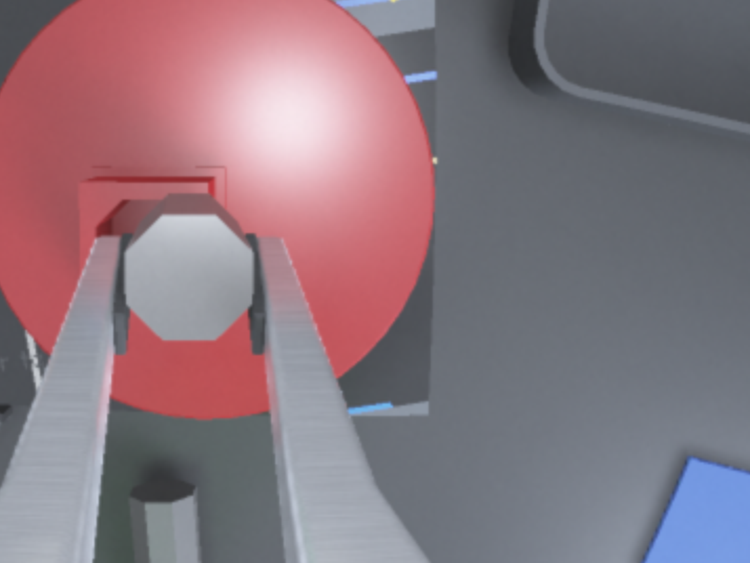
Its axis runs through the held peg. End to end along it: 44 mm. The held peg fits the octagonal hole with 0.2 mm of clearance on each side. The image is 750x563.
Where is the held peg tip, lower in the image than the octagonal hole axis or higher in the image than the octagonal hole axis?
higher
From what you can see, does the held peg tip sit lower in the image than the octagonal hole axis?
no
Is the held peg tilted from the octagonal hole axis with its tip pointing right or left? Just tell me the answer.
left
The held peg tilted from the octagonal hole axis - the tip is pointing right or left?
left
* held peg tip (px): (189,241)
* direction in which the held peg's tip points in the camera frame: [0.00, -0.01, 1.00]
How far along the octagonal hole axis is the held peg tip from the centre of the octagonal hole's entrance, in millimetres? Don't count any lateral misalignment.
Hard to tell when looking along the axis: about 0 to 7 mm. A look from the side would help.
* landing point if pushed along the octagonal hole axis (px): (191,238)
